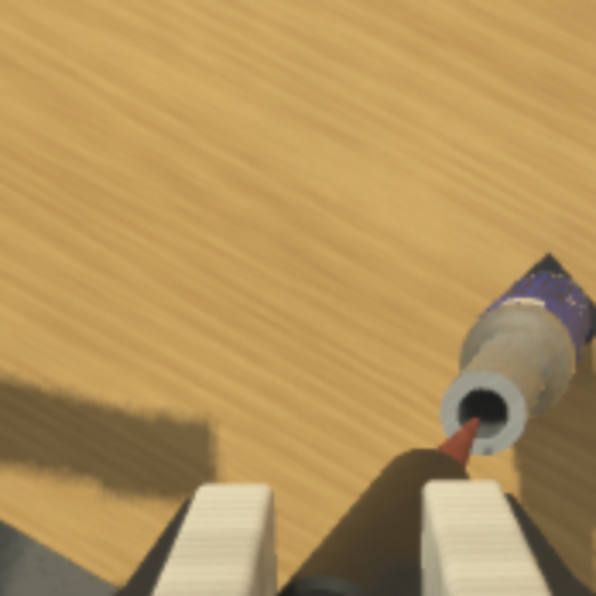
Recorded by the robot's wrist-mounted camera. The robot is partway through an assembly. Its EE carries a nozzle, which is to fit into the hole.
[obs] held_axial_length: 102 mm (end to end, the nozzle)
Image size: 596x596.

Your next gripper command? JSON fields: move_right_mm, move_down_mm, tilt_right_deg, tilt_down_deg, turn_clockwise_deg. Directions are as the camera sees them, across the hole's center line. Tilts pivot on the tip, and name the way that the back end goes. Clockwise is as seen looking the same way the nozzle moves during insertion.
{"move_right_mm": 0.0, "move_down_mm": 0.5, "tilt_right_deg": 0, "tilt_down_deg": 0, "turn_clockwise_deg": 0}
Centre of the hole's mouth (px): (482, 413)
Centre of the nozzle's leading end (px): (475, 422)
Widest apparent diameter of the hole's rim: 52 px
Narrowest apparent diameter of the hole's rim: 51 px
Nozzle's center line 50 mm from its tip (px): (422, 501)
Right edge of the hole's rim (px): (508, 415)
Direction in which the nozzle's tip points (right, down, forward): [0.27, -0.35, 0.90]
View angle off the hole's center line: 14°
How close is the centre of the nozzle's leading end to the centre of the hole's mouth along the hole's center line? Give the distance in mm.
Unclear from nearly end-on: roughly 0 to 16 mm. A side view would help.
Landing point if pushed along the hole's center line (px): (482, 411)
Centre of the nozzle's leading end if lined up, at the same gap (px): (475, 425)
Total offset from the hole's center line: 0 mm
